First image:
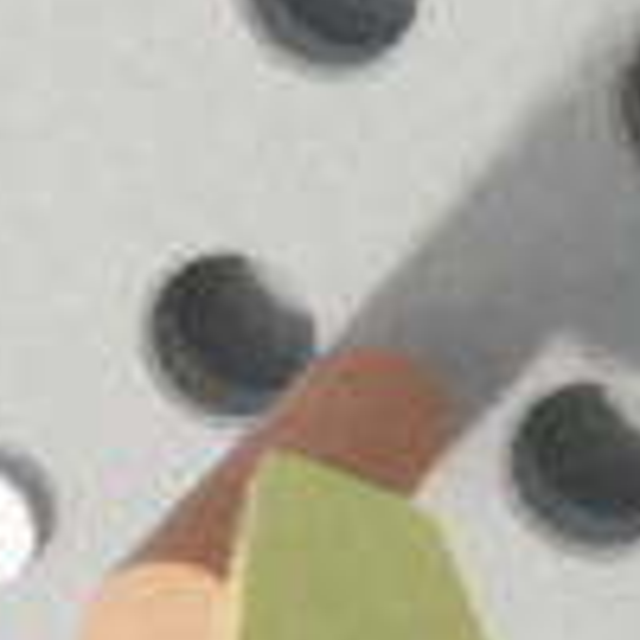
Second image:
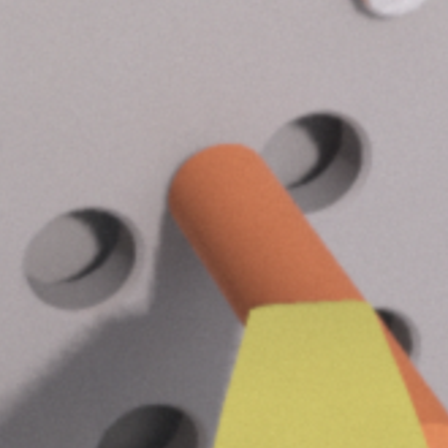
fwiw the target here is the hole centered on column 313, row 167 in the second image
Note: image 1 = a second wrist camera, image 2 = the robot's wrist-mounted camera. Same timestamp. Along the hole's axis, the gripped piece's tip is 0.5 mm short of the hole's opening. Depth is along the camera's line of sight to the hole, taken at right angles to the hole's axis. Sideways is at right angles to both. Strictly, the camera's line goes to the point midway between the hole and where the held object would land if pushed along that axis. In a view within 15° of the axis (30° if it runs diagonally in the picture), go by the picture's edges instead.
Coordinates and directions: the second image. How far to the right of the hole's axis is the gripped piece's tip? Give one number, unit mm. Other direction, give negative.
-6.5
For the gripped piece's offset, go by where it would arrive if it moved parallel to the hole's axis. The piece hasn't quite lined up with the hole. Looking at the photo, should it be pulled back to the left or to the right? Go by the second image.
It should be pulled back to the right.
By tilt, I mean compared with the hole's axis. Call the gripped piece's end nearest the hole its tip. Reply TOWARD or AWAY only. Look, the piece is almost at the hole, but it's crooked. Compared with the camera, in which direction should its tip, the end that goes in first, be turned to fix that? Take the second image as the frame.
AWAY
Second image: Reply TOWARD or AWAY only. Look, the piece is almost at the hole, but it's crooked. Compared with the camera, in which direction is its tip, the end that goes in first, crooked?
TOWARD
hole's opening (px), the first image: [230, 339]
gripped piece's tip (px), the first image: [363, 426]
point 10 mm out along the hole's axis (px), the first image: [171, 409]
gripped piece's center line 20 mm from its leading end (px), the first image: [257, 552]
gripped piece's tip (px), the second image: [218, 189]
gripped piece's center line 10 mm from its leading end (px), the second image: [270, 264]
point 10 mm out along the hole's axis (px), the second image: [365, 231]
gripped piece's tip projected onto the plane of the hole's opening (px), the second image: [216, 186]
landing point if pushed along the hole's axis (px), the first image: [366, 423]
